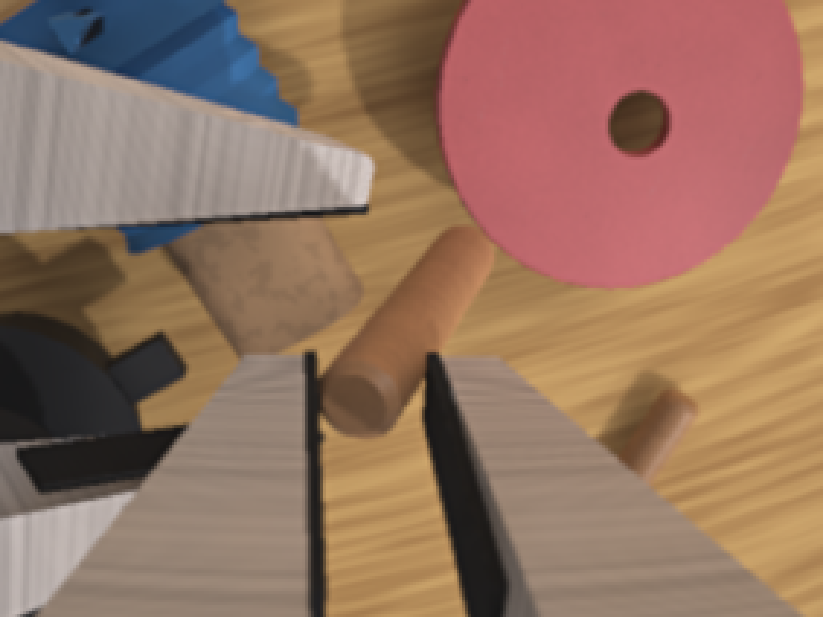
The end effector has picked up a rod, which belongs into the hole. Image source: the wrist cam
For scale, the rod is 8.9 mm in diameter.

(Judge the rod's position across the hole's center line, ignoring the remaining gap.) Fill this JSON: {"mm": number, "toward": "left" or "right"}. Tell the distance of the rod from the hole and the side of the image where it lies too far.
{"mm": 30, "toward": "left"}
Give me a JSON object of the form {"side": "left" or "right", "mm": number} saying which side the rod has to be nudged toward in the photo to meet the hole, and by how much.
{"side": "right", "mm": 30}
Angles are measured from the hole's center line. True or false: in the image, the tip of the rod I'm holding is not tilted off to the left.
True
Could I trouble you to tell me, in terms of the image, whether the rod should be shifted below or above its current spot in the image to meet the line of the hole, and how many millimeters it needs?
Above, 16 mm
